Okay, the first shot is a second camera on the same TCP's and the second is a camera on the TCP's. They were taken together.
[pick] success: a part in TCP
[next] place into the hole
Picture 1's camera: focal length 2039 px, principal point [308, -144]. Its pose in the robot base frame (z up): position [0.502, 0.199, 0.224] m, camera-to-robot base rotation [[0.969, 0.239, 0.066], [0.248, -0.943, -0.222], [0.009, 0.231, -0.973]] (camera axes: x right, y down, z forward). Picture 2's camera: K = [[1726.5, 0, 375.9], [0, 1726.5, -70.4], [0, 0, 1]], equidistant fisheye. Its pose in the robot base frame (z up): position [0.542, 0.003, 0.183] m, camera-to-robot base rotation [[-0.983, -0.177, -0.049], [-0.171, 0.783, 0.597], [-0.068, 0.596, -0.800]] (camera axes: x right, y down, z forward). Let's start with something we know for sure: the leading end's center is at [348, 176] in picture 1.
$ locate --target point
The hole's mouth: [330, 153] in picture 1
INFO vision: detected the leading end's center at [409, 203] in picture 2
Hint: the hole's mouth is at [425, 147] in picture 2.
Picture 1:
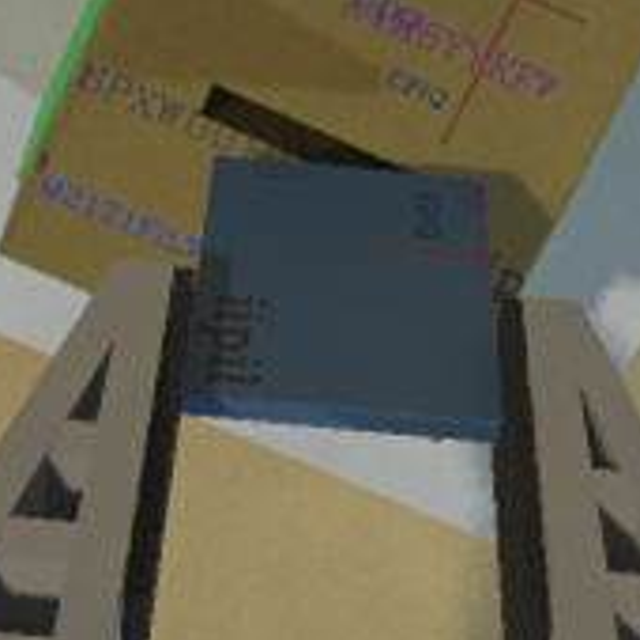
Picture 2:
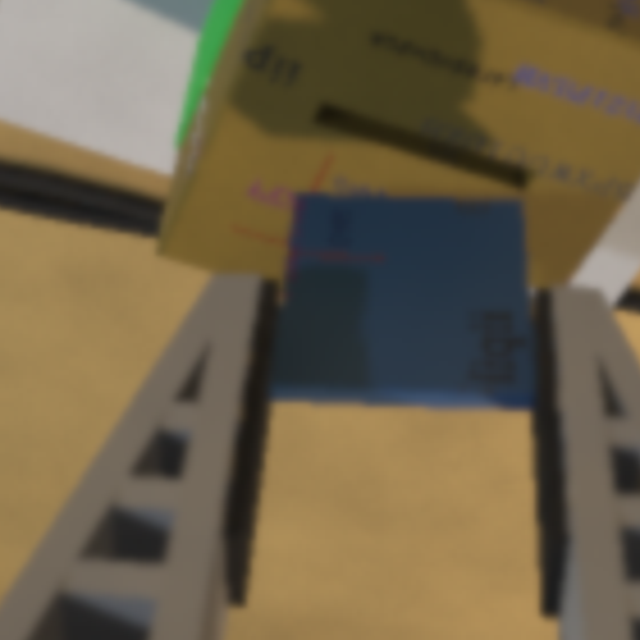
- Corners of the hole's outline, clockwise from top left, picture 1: [213, 82], [461, 192], [445, 223], [197, 114]
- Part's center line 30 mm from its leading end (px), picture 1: [340, 402]
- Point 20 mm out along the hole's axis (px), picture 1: [335, 244]
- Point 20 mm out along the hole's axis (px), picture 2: [416, 285]
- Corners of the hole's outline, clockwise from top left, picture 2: [321, 101], [538, 171], [525, 191], [311, 122]
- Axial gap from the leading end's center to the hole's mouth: 7.6 mm
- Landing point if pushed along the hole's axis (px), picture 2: [413, 153]
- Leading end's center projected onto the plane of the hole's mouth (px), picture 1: [346, 144]
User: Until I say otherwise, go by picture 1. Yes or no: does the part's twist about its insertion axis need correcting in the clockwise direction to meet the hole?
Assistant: Yes
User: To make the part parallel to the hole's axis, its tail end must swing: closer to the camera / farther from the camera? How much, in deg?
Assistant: Closer, 11.4 degrees
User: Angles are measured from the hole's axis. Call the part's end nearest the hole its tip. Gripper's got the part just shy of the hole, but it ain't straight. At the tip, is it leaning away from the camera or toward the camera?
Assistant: Toward
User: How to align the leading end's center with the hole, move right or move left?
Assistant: Left
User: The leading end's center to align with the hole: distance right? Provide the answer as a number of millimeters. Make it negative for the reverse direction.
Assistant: -1.5
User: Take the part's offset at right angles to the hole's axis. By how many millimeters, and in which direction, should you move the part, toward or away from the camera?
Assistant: 0.8 mm away from the camera
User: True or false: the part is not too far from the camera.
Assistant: True
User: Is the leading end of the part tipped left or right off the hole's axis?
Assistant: Right
